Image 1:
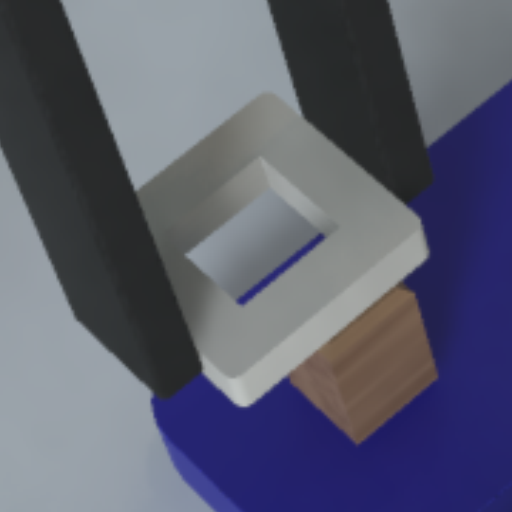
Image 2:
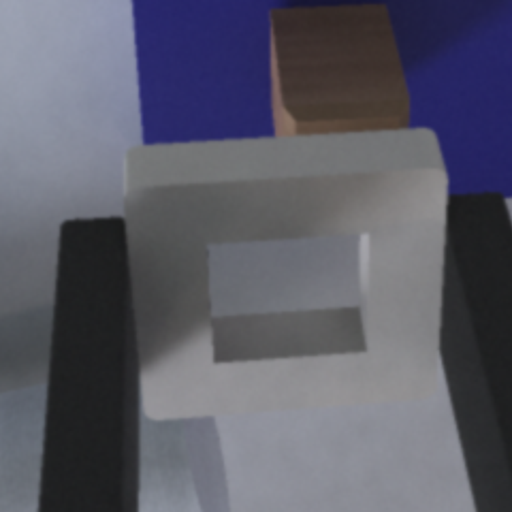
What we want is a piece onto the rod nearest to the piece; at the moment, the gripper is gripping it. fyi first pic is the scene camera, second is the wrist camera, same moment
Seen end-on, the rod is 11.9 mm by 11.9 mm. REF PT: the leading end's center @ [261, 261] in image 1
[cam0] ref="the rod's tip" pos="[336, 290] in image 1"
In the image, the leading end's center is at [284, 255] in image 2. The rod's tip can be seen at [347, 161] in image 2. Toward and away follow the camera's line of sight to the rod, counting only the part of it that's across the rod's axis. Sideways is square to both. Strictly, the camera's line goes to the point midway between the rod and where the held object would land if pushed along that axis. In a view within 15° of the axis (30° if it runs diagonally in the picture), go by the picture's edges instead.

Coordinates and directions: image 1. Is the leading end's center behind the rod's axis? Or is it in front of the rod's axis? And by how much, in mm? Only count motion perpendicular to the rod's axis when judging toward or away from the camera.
2.6 mm in front
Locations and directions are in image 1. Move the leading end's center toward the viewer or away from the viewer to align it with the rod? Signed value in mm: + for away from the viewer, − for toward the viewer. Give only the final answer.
2.6
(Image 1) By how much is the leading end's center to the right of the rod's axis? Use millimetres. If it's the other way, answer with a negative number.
-6.4
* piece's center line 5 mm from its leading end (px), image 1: [252, 234]
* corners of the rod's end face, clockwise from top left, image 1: [273, 292], [341, 237], [398, 288], [330, 344]
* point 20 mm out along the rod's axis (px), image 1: [302, 185]
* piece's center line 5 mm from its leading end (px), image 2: [288, 293]
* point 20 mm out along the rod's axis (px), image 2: [373, 305]
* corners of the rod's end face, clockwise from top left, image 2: [295, 122], [399, 116], [396, 198], [296, 204]
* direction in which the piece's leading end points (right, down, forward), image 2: [-0.11, -0.55, 0.83]
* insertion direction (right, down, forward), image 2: [-0.11, -0.55, 0.83]
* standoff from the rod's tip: 13.3 mm
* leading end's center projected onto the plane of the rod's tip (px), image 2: [273, 162]
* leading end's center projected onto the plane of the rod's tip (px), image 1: [285, 329]
